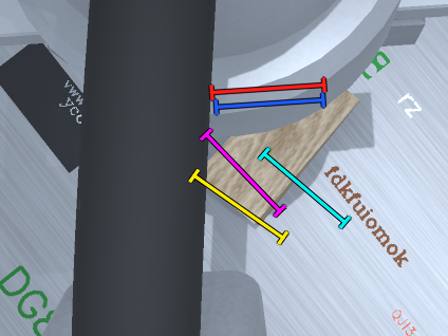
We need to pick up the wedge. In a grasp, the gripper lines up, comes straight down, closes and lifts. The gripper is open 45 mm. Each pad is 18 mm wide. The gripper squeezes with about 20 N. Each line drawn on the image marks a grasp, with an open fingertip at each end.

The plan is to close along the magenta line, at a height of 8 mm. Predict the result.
It's held firmly, and lifts cleanly.
